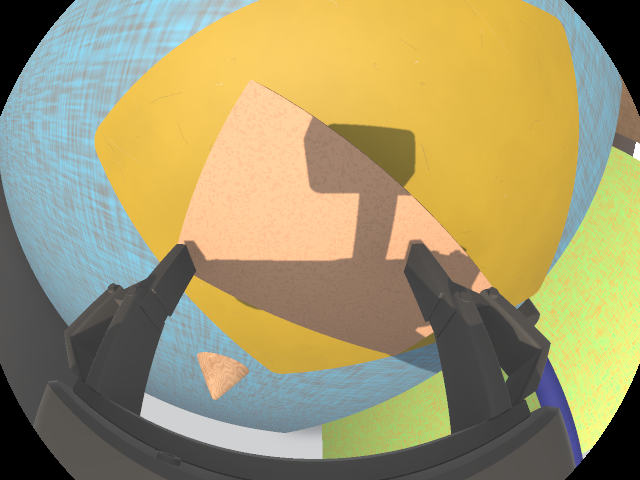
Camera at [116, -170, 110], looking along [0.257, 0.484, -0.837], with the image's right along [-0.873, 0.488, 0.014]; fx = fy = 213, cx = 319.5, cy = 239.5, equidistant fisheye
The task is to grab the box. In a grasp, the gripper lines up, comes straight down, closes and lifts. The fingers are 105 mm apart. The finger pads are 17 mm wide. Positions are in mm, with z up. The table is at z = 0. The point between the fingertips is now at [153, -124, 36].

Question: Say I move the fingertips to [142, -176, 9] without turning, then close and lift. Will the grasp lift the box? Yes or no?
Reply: No

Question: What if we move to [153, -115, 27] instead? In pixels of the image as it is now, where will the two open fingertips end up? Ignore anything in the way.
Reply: [209, 259] and [406, 259]

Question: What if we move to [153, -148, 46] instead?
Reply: [148, 232] and [399, 229]

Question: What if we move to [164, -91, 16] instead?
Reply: [231, 280] and [394, 280]

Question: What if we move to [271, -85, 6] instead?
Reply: [170, 310] and [268, 321]
